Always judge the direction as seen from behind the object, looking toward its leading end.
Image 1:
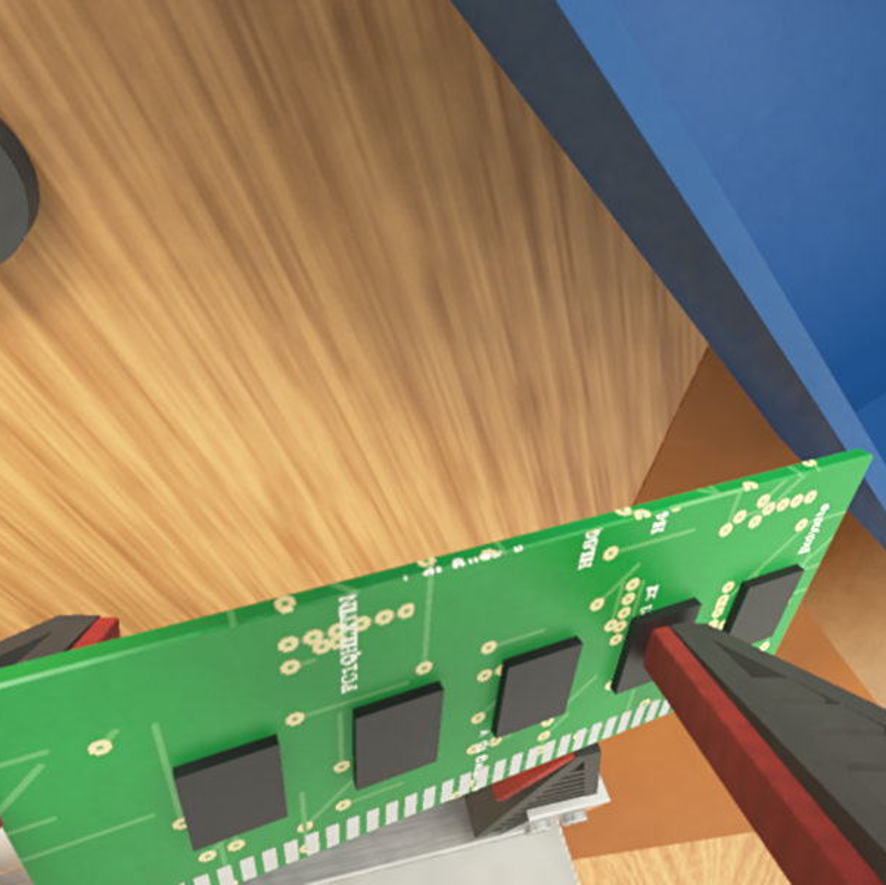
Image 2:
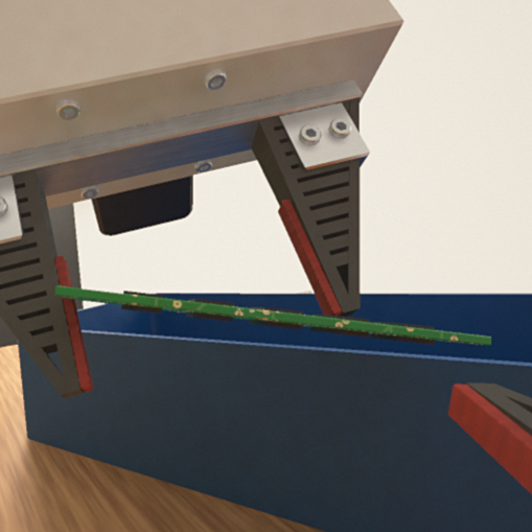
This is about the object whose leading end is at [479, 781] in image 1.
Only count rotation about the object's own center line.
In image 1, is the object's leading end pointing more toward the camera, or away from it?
Away
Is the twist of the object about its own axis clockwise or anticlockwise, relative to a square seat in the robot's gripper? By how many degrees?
Anticlockwise, 22°
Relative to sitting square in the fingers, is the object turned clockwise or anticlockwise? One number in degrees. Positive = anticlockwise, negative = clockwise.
22
